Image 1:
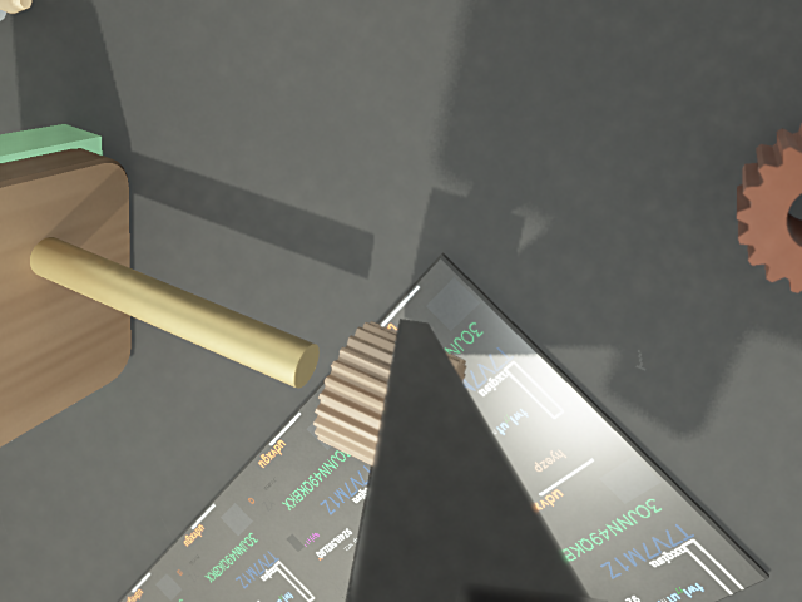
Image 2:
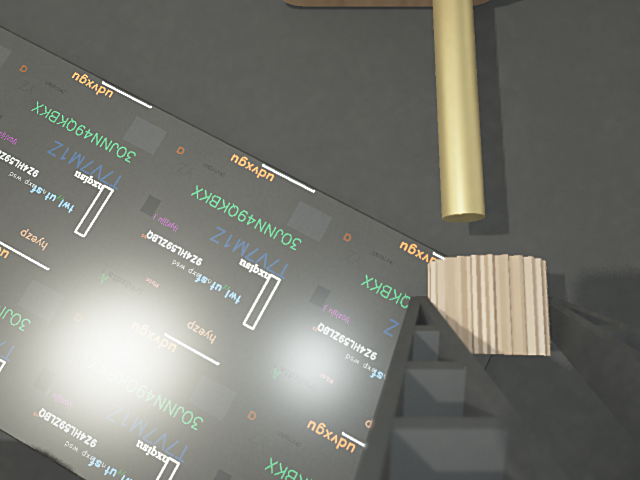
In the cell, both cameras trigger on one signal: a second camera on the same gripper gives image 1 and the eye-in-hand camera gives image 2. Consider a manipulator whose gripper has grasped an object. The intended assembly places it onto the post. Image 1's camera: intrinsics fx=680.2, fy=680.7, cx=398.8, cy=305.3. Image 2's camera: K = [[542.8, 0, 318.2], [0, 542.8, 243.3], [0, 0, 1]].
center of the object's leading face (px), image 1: (348, 380)
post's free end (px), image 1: (306, 366)
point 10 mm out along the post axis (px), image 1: (352, 385)
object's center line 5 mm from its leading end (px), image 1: (372, 391)
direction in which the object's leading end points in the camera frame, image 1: [-0.89, -0.36, 0.29]
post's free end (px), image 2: (463, 218)
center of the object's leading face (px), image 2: (485, 263)
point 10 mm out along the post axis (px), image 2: (465, 263)
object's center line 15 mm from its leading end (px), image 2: (487, 337)
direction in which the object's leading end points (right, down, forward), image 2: [0.03, -0.98, 0.19]
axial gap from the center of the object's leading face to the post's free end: 10.6 mm
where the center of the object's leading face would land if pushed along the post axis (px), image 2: (482, 214)
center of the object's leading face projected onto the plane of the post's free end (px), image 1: (299, 360)

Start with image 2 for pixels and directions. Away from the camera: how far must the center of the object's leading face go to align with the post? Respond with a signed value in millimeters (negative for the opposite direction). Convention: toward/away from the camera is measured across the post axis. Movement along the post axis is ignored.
+2.4

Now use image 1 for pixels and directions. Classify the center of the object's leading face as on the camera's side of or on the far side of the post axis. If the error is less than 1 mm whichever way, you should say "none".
camera's side

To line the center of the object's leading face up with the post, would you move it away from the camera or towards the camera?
away
